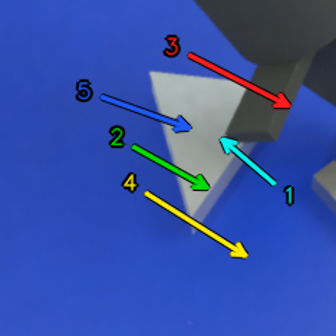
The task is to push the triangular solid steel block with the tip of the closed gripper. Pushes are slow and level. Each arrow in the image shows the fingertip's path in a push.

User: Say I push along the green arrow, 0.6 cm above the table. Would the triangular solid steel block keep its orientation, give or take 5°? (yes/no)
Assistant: no

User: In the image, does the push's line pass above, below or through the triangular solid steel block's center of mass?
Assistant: Below it

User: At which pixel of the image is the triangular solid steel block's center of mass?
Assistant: [208, 132]

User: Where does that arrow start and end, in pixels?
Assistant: From [133, 147] to [206, 187]
